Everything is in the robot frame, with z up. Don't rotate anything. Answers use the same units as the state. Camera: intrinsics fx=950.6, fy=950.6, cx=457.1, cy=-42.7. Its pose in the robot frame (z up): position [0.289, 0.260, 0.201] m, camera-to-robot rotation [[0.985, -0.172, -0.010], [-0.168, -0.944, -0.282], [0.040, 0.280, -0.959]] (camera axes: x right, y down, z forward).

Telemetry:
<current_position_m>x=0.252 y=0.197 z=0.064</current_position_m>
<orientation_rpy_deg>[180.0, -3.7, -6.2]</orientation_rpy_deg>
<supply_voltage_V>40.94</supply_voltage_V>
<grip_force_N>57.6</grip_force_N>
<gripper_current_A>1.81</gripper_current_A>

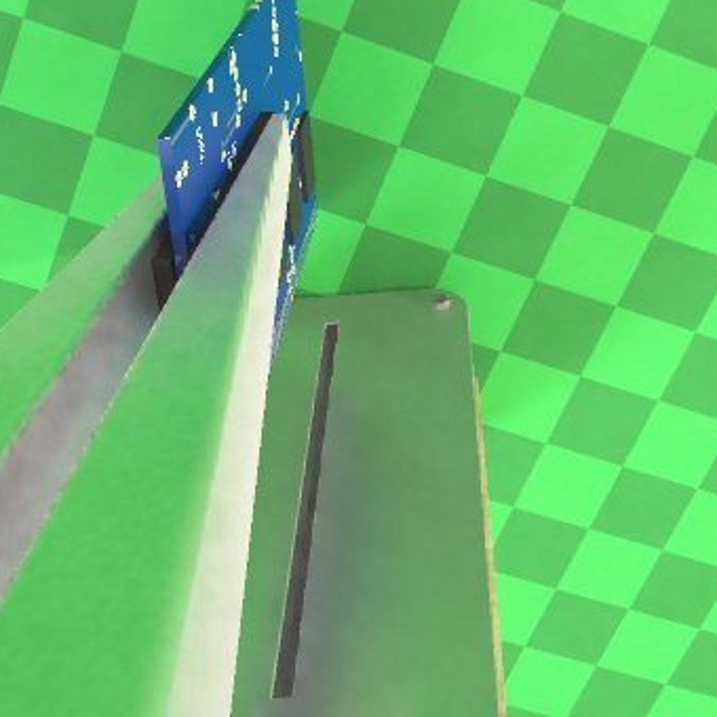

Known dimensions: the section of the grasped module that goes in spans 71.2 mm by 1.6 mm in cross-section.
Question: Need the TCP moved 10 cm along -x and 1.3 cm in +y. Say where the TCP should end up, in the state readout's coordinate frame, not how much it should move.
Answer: x=0.152 y=0.210 z=0.064
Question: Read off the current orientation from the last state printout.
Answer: [180.0, -3.7, -6.2]
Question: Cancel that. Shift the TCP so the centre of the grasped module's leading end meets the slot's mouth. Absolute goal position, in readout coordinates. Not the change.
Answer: x=0.255 y=0.178 z=0.073
